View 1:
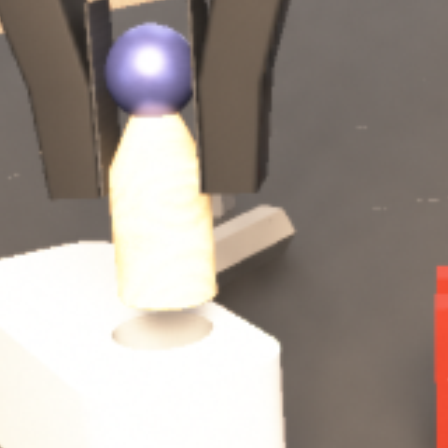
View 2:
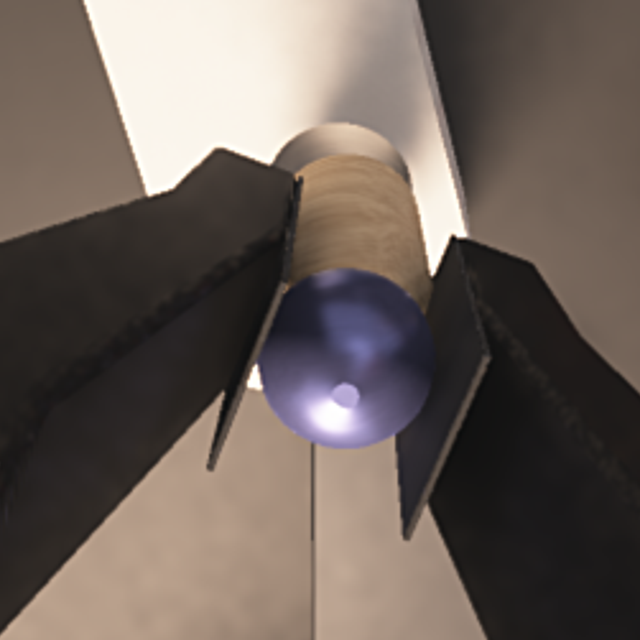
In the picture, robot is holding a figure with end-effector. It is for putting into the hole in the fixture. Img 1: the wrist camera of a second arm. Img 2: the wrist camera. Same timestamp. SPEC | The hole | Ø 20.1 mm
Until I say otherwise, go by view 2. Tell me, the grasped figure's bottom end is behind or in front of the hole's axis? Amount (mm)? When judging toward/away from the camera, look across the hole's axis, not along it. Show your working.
View 2: leading end at (347, 223), hole at (338, 194)
View 1: leading end at (167, 297), hole at (162, 330)
Let g be the gap along the axis, d the offset away from view 2's camera, and s the offset to the right in view 2
s ≈ 1.6 mm
In view 2 it looks 3.6 mm out along the axis: 0.36 g + 0.93 d - 0.01 s = 3.6
In view 1 it looks 6.2 mm out along the axis: 0.93 g - 0.37 d + 0.02 s = 6.2
Solving: g = 7.1 mm, d = 1.1 mm
Final answer: Behind, 1.1 mm

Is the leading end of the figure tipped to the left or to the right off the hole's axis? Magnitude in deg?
Left, 2°

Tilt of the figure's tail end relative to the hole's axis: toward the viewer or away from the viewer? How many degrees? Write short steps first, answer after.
If it were straight, the figure would be seen about 23° from end-on
It's seen about 18° from end-on
Its tail end leans 23 - 18 = 5° toward the viewer, so its leading end points away from the viewer
Final answer: Toward, 5°

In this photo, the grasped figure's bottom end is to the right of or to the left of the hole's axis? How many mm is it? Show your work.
Leading end at (347, 223), hole at (338, 194)
Gap along the axis ≈ 7.1 mm
Pushed straight in, it lands at (349, 203)
Its miss has a component of 11.7 px to the right
Scale that way ≈ 7.44 px/mm
Offset = 11.7 / 7.44 = 1.6 mm
Final answer: Right, 1.6 mm
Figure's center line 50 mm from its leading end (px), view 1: (148, 26)
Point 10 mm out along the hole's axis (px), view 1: (157, 282)
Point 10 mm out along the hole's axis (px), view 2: (335, 222)
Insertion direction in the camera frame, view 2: [0.05, -0.31, 0.95]
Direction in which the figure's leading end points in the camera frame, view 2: [0.01, -0.23, 0.97]
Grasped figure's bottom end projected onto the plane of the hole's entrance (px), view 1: (171, 332)

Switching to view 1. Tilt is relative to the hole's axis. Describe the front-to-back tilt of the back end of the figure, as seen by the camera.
Leaning away from the camera

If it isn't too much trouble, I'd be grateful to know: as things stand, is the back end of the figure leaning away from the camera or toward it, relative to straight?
Away
